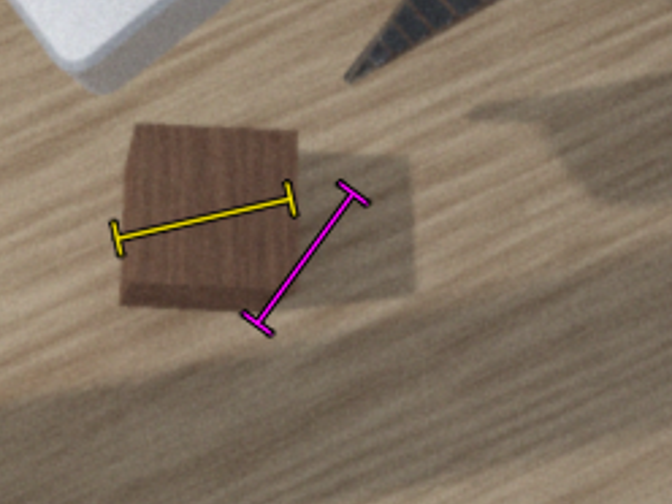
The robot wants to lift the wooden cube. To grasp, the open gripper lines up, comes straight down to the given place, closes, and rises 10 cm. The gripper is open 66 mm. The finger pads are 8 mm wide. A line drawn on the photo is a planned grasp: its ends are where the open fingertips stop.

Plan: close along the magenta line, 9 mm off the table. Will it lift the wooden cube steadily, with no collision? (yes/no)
no
